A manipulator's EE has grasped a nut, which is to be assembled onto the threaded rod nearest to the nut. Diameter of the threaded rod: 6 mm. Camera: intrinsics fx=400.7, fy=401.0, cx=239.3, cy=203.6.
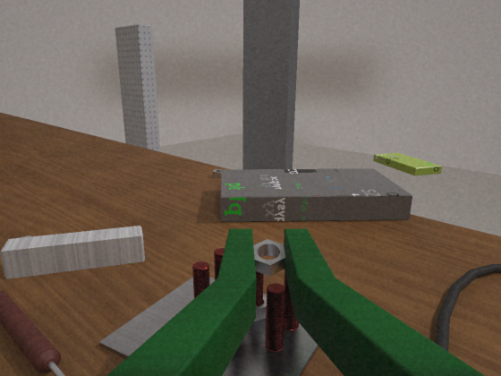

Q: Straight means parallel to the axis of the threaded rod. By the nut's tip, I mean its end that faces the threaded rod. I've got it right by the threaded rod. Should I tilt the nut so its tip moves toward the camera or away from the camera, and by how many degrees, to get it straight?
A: Tip toward the camera, 19°
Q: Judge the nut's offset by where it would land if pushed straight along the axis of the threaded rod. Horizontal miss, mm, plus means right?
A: -2.6 mm
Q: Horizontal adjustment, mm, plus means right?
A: 2.6 mm
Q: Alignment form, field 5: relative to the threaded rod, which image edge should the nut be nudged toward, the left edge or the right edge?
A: Right edge
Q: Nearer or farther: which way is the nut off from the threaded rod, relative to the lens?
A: Farther
